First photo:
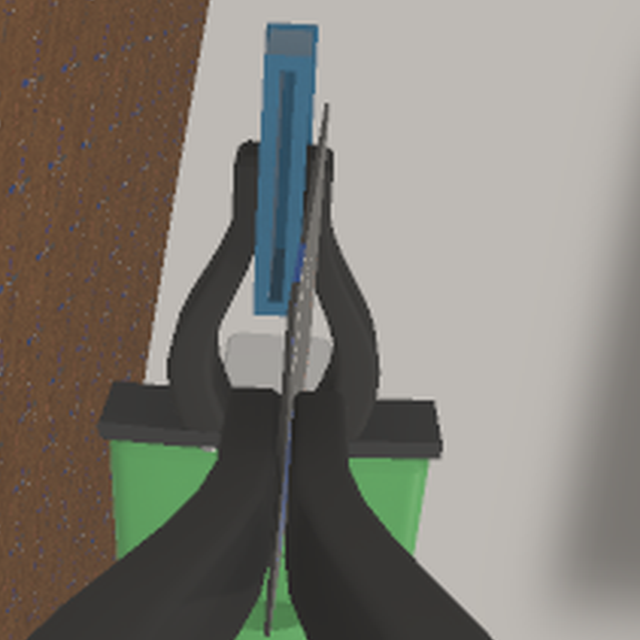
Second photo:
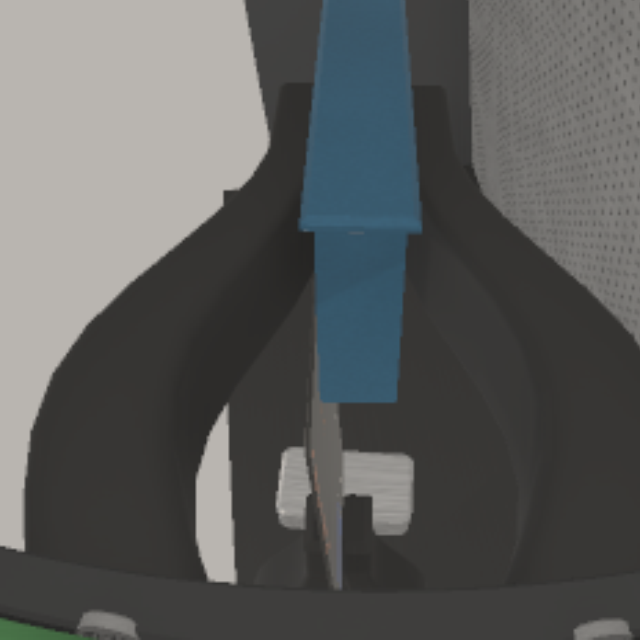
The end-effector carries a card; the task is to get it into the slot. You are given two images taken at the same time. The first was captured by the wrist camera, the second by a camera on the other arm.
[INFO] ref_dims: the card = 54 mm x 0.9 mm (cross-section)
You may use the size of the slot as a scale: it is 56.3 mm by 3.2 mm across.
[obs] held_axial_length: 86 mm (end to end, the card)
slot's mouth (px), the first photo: [280, 191]
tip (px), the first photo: [317, 229]
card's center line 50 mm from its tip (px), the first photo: [299, 352]
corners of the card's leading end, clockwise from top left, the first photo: [324, 109], [329, 110], [310, 337], [306, 336]
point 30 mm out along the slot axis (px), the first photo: [275, 240]
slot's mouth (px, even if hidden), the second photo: [360, 251]
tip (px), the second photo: [313, 334]
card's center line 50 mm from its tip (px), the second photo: [331, 472]
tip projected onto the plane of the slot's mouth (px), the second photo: [309, 248]
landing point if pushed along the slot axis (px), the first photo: [317, 192]

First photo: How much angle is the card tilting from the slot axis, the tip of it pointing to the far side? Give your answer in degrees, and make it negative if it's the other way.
-2

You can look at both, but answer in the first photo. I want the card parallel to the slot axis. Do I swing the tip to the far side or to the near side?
far side

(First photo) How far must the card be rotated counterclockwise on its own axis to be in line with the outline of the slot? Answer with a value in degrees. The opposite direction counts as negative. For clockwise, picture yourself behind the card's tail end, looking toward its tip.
+1

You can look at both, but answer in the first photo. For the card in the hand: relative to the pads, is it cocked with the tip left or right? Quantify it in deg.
right, 3°

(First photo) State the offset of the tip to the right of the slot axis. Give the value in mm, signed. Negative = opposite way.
+8.4

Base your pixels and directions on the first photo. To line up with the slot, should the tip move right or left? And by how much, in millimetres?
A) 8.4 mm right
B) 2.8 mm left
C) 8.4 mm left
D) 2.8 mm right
C

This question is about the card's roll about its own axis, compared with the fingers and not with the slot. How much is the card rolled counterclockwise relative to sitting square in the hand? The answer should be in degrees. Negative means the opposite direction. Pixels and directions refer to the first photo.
-1
